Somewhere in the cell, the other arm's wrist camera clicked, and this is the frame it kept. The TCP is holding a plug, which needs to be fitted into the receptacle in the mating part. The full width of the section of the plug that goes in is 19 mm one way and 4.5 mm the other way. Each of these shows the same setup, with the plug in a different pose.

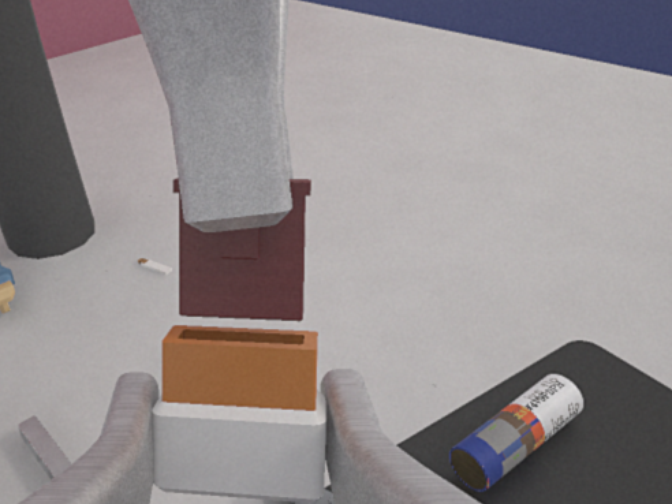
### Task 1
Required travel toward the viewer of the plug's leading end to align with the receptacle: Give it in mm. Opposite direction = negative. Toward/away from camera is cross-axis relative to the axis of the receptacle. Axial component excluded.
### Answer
0

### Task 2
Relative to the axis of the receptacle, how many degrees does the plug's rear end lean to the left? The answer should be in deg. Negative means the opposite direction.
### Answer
0

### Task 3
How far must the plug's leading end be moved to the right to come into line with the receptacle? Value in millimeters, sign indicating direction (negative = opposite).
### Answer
0
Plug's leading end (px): (241, 315)
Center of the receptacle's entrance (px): (241, 336)

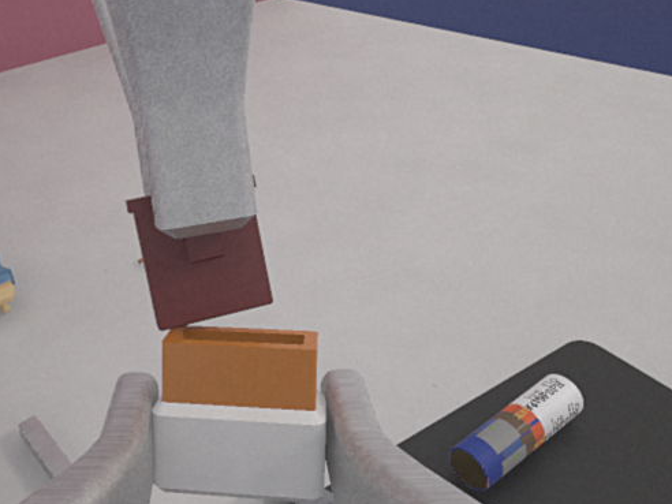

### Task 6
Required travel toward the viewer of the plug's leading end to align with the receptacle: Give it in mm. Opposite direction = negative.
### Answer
+5

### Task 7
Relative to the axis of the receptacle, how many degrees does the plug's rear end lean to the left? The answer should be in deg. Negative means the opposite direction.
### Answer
+12

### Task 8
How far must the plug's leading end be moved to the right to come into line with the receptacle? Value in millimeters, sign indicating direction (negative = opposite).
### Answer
+4
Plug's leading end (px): (215, 315)
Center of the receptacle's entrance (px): (241, 336)
